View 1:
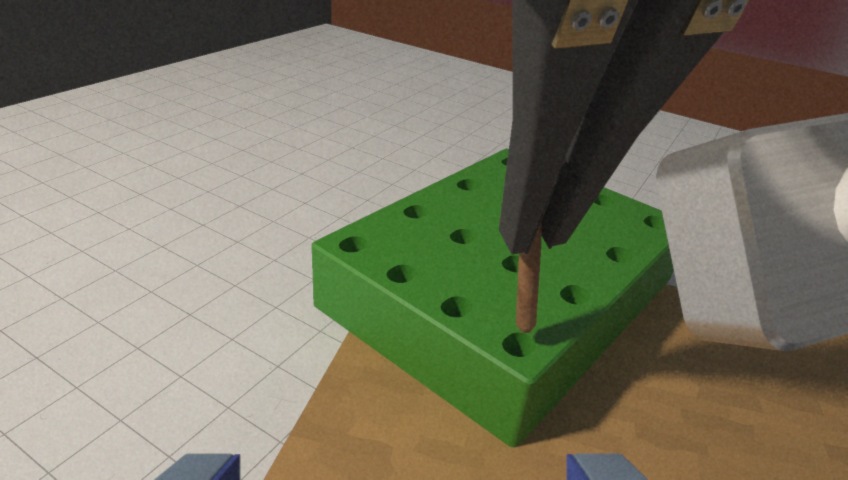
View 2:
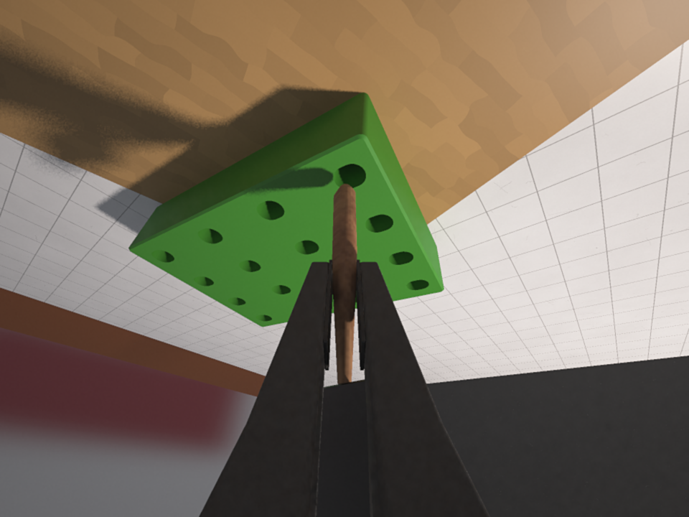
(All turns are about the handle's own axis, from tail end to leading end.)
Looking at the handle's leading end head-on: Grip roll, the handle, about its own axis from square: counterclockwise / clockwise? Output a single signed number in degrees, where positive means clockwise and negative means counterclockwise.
-29

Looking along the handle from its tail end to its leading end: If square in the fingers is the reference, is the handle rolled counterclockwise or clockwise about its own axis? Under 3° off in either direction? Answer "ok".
clockwise
